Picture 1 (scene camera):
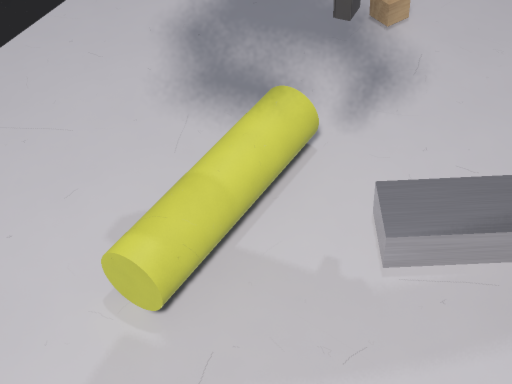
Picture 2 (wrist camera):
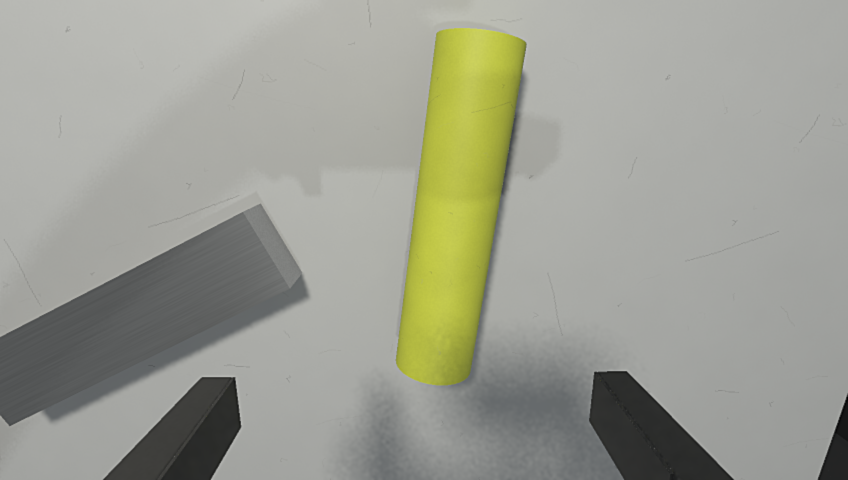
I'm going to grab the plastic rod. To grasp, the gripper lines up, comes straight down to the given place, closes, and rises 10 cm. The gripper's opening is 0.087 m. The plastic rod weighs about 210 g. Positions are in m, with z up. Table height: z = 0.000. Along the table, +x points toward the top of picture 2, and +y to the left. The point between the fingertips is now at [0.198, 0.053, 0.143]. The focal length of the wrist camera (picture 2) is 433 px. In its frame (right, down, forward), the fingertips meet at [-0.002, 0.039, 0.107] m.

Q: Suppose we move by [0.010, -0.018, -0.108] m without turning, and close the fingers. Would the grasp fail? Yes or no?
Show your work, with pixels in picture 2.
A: Open fingertips: [361, 247] and [541, 246]
Their height above the table: 0.035 m
Way in: clear.
The fingers overlap it by 0.007 m from their tips.
They meet a corner or a slope.
That's too steep for friction to hold.
Answer: Yes

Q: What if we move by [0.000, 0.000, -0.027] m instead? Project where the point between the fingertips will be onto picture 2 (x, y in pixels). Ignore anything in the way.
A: [416, 347]
